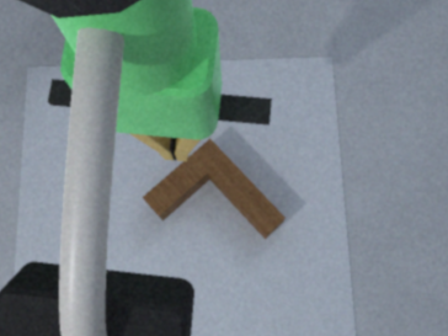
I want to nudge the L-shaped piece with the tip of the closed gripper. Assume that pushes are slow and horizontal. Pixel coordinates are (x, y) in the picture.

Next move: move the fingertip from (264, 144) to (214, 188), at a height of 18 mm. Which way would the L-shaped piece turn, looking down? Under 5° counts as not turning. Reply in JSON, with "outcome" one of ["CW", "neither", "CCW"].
{"outcome": "neither"}
